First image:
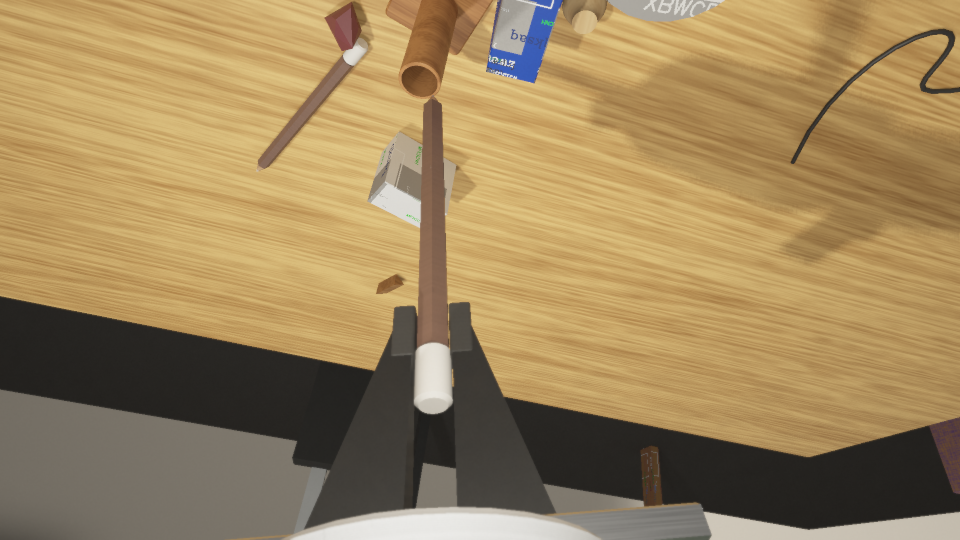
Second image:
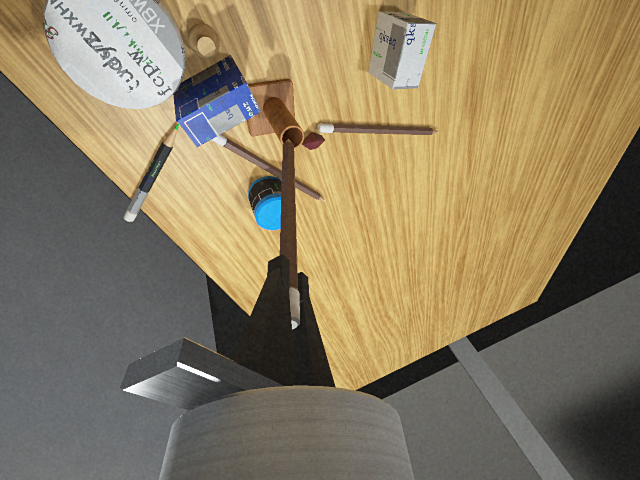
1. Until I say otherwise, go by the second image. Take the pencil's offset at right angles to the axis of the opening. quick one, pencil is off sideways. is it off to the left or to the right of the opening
to the left
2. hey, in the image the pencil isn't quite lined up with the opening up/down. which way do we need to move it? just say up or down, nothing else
down
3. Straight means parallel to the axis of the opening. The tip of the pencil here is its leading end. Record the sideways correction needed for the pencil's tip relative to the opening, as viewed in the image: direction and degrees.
Left, 16°
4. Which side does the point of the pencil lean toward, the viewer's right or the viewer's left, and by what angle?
The viewer's right, 16°
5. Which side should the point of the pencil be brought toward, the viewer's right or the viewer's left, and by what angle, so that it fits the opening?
The viewer's left, 16°
